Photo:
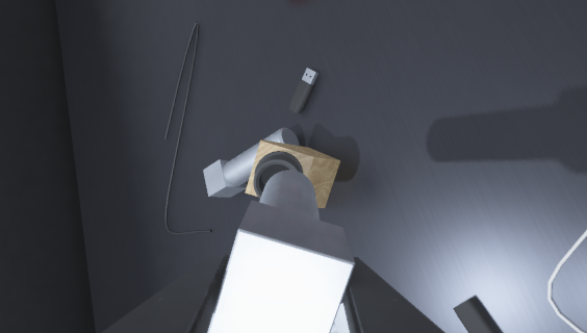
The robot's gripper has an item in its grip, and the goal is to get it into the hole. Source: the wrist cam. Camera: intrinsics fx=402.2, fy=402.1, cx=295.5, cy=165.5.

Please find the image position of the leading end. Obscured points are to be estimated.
(289, 194)
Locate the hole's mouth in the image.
(277, 183)
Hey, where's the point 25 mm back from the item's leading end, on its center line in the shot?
(288, 207)
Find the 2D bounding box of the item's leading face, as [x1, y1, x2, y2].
[267, 173, 311, 215]
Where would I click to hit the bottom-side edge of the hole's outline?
(277, 201)
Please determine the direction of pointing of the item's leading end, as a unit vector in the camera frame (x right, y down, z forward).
[0.01, -0.17, 0.99]
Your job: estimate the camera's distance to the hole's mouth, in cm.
28.7 cm
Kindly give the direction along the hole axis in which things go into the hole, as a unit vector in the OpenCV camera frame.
[0.01, -0.17, 0.99]
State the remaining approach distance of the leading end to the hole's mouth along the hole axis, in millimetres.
Unclear when looking along the axis: probably 67 to 96 mm. A side view would help.
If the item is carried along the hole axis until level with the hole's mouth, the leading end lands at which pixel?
(291, 167)
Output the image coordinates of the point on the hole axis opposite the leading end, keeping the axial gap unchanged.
(269, 215)
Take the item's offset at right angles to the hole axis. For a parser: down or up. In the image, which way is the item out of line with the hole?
up
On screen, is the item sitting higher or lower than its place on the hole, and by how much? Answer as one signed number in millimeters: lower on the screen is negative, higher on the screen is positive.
+11.4 mm
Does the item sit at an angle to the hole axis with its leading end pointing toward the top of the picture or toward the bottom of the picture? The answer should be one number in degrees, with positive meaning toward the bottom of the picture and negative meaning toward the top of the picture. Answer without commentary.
0
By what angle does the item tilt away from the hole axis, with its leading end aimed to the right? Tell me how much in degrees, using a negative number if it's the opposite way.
0
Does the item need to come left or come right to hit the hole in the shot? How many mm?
Left, 10.5 mm
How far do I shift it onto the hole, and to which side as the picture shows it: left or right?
10.5 mm to the left
